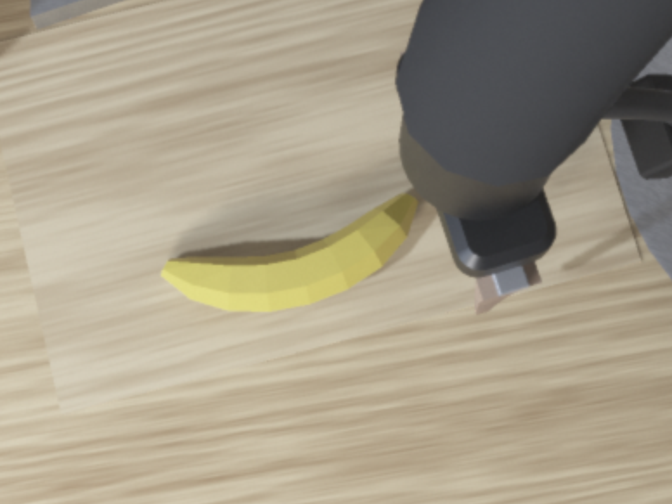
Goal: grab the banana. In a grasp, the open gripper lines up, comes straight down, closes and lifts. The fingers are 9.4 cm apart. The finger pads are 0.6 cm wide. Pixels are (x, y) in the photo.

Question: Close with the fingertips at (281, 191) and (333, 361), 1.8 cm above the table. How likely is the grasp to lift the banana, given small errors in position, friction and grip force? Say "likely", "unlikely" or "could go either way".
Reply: could go either way
